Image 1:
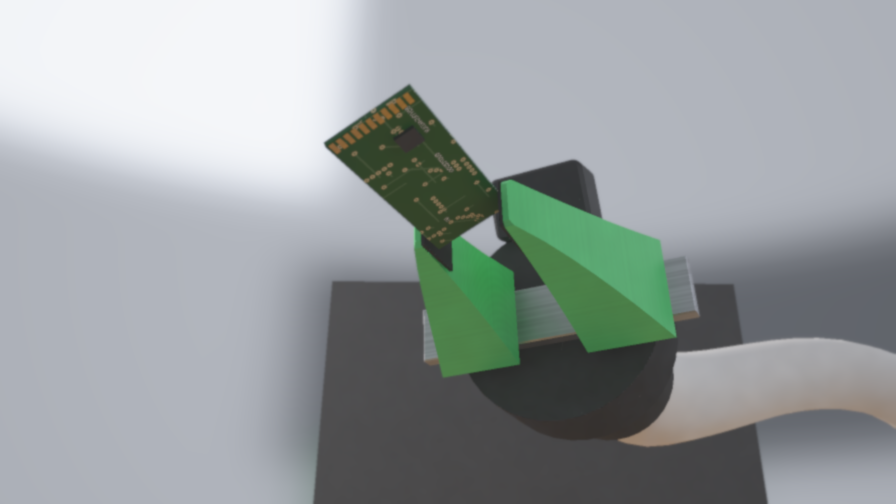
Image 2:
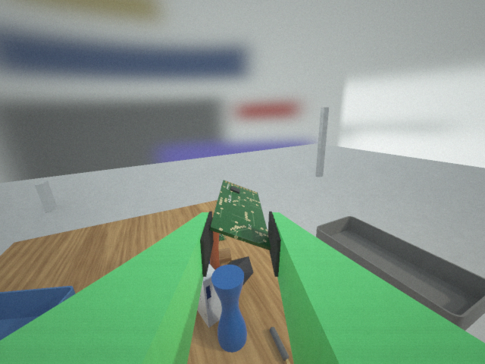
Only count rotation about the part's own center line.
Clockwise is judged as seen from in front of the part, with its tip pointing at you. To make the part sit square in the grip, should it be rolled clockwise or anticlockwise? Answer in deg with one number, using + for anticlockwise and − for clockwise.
-21
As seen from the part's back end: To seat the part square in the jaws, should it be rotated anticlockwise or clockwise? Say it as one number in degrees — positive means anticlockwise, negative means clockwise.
21
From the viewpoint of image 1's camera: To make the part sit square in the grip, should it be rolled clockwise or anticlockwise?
clockwise
